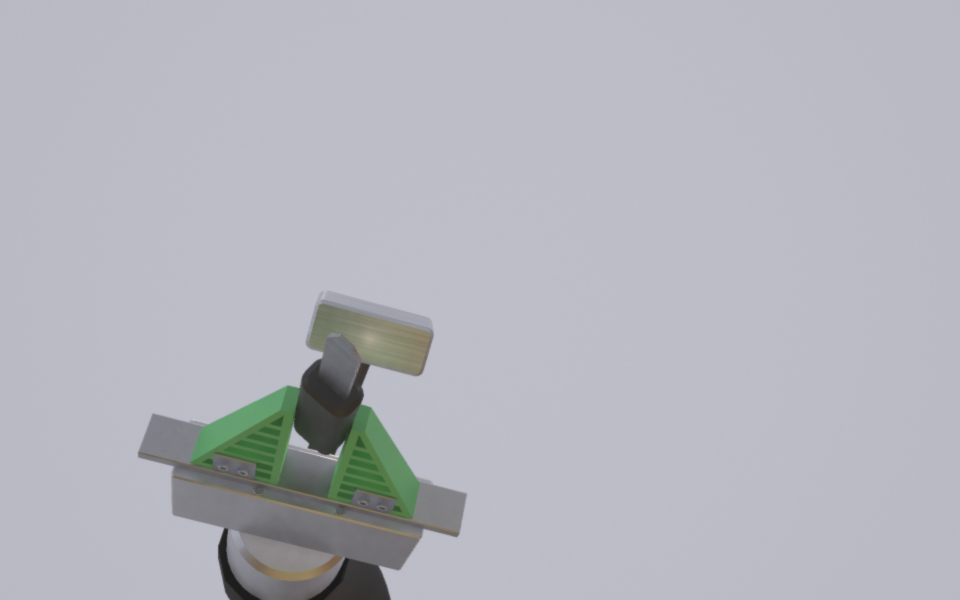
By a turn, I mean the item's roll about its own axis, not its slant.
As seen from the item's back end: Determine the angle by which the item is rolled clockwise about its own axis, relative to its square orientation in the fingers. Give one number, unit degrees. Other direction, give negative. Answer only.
-27

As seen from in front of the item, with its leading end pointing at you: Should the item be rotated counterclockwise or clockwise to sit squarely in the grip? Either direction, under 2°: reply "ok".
Counterclockwise

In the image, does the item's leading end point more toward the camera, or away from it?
Toward
